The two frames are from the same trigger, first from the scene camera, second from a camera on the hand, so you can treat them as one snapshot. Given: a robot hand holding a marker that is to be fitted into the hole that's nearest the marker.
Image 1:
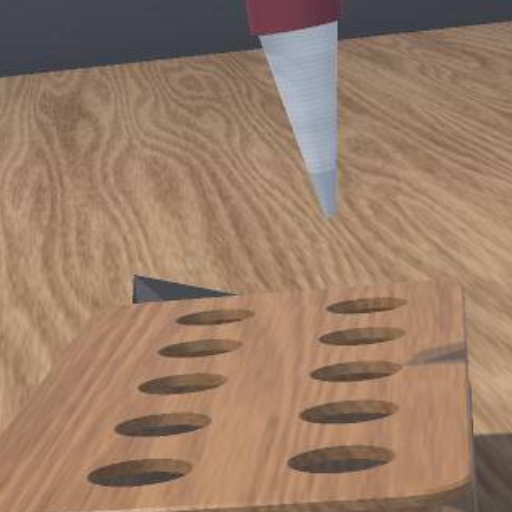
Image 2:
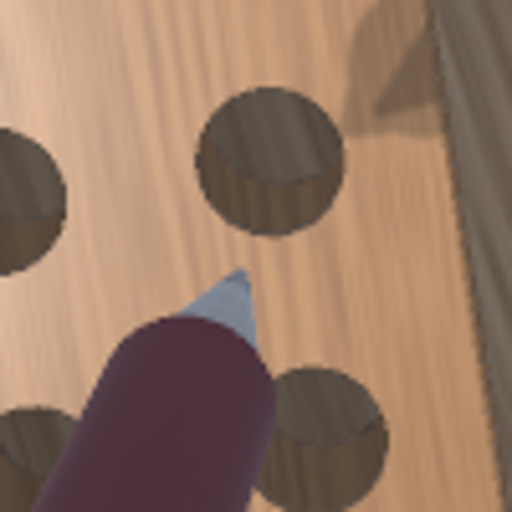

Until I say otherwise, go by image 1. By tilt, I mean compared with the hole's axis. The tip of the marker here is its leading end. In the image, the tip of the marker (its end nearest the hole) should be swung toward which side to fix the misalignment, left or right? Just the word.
left

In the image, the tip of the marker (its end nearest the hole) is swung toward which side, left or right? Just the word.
right

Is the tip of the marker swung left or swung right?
It's swung right.

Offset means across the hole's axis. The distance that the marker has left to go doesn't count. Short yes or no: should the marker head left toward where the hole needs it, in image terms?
No

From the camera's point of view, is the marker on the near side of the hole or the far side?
The near side.
